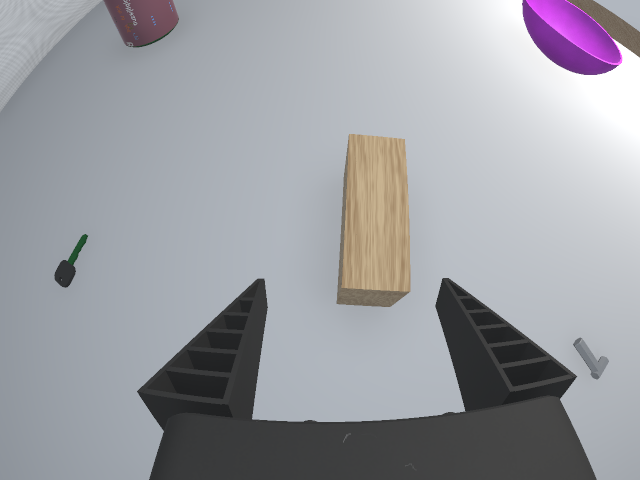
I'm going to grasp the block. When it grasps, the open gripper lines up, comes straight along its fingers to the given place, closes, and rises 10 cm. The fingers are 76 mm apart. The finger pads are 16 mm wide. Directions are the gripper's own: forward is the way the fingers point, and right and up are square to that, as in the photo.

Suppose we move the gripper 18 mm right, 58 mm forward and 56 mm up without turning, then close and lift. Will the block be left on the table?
Yes

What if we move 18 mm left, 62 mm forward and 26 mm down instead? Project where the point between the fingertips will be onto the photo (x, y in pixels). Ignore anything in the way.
[314, 263]

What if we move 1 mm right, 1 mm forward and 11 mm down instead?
[355, 312]
